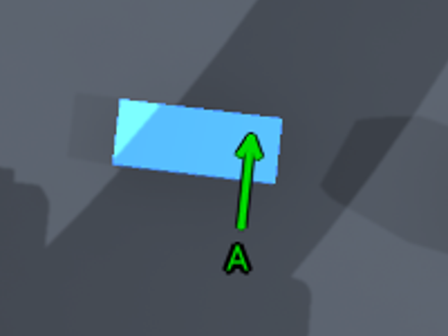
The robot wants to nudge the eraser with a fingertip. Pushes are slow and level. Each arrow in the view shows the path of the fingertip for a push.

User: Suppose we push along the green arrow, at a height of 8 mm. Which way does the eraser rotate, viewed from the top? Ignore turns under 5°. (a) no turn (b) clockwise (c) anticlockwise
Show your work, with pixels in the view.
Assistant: The push goes from (241, 226) to (251, 137).
In the view, it goes mostly up.
The center of mass is at (196, 142).
The push's line passes right of the center of mass.
Pushing up, right of the center of mass, turns it counterclockwise.
Answer: c
